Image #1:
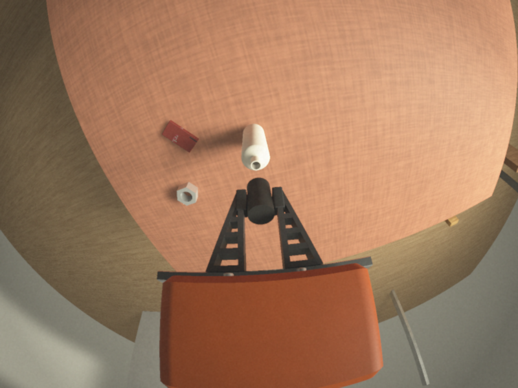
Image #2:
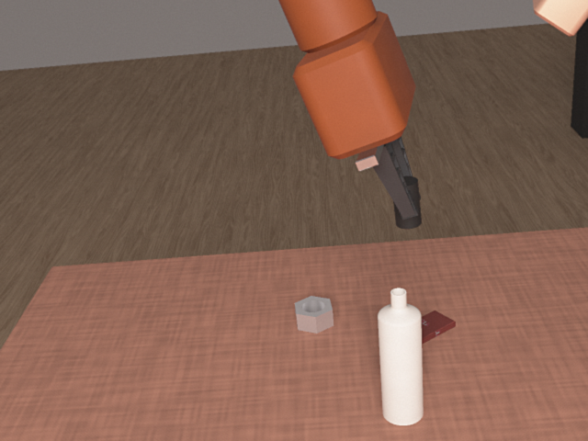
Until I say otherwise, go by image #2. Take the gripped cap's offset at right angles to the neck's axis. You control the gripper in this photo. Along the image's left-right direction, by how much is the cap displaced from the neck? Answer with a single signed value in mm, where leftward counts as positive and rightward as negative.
-8 mm
